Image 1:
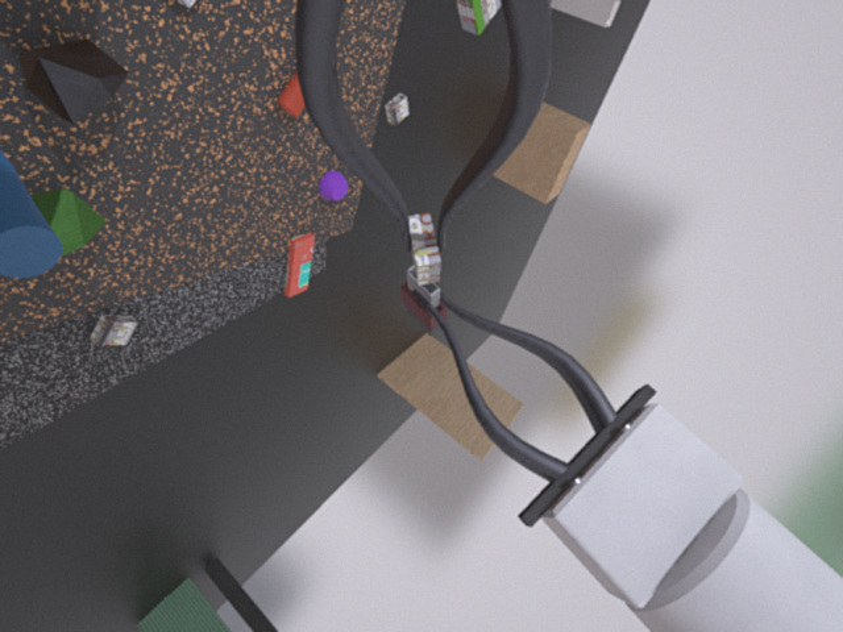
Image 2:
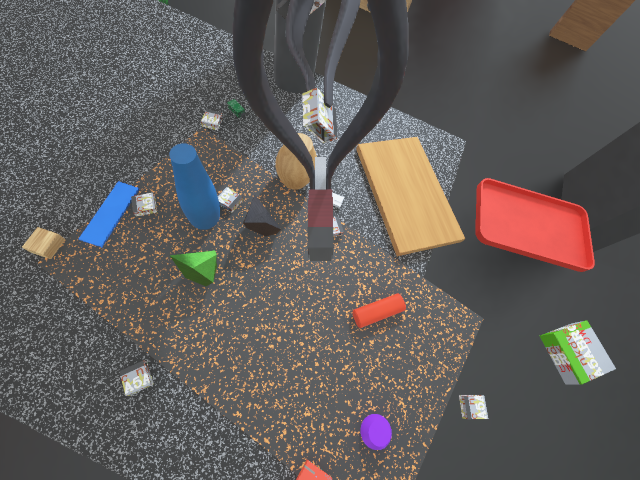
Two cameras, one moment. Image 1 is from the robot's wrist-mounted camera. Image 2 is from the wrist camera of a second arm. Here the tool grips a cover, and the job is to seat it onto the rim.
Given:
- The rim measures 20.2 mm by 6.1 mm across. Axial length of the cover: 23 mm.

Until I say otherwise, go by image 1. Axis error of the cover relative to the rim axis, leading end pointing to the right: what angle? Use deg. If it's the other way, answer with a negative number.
0
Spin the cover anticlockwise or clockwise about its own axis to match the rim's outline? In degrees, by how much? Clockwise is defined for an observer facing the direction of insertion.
31° anticlockwise
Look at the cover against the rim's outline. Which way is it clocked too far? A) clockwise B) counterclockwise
A
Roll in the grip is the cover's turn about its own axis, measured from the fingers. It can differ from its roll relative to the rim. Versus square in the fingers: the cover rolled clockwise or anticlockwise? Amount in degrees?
11° anticlockwise
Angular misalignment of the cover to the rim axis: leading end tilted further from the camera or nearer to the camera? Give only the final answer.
Further
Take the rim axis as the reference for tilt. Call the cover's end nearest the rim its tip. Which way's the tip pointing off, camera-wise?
Away from the camera.
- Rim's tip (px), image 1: (423, 280)
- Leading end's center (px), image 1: (423, 260)
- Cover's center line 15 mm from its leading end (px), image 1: (423, 246)
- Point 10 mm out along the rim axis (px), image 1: (423, 272)
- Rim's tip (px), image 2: (320, 165)
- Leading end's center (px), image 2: (320, 132)
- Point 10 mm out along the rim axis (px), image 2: (320, 151)
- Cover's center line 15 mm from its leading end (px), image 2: (320, 112)
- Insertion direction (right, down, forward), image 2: [0.00, 0.95, -0.32]
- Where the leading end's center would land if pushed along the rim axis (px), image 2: (320, 165)
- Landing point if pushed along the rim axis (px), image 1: (424, 280)
